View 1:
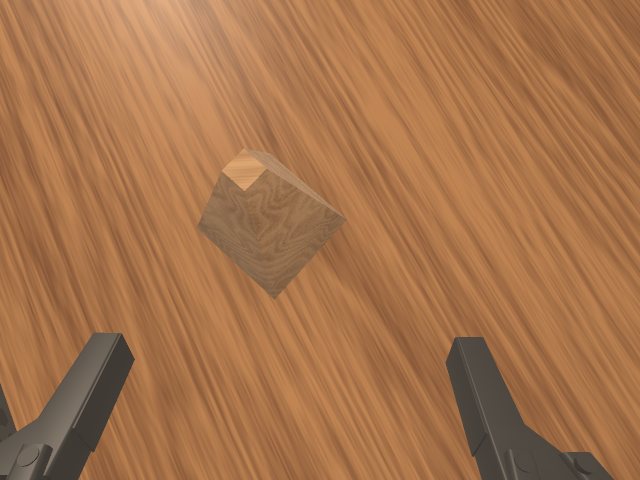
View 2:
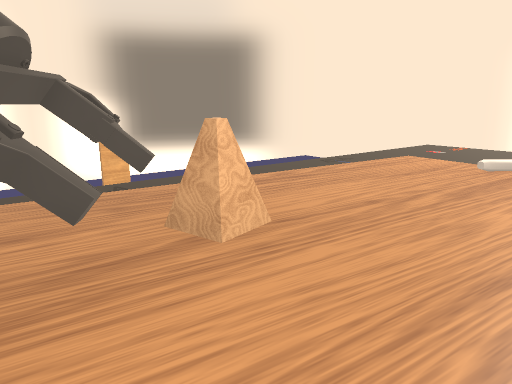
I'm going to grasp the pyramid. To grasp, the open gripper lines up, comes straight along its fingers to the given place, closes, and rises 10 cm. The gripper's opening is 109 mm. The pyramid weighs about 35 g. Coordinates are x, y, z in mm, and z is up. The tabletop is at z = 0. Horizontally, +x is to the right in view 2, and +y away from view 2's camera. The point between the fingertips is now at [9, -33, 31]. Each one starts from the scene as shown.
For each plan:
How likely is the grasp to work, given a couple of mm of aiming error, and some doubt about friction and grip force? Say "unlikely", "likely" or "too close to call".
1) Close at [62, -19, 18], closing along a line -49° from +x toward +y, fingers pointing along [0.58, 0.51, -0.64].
likely
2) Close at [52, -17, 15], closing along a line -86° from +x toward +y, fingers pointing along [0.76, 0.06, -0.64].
unlikely
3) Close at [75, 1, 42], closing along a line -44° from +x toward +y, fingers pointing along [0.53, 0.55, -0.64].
too close to call
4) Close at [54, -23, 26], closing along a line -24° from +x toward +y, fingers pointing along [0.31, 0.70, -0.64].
likely
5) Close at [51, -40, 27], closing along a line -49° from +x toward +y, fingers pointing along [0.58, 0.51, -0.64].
unlikely
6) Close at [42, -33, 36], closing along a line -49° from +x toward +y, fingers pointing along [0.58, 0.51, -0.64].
unlikely
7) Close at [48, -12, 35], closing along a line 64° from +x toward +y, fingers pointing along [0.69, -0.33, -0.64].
unlikely
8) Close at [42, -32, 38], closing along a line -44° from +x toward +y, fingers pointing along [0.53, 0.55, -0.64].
unlikely
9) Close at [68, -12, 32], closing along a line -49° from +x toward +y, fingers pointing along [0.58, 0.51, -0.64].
likely
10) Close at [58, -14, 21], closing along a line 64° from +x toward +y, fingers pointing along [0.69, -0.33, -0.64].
likely
